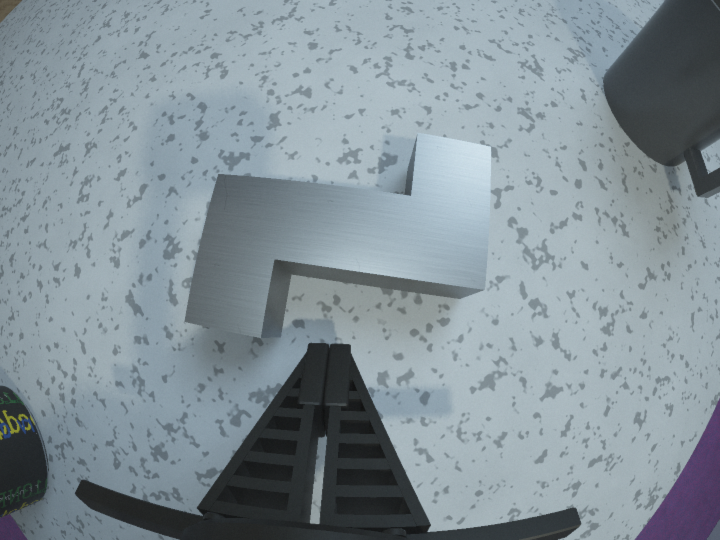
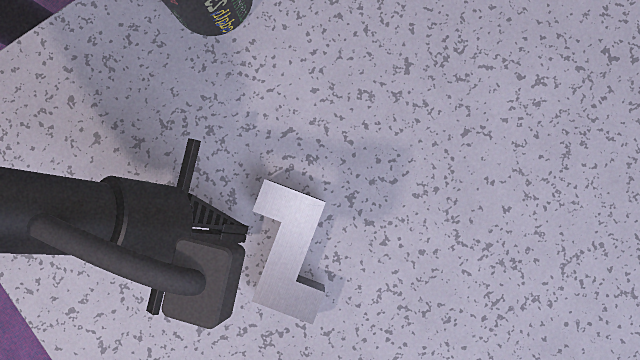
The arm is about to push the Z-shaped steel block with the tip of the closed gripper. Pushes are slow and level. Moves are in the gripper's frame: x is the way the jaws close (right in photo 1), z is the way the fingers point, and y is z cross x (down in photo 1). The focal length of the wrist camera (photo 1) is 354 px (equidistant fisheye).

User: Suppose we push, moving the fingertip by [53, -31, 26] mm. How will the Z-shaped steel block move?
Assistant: It slides, and turns counterclockwise by about 20° (seen from above).

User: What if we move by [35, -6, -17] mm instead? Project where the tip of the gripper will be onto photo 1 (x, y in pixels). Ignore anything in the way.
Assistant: [439, 385]
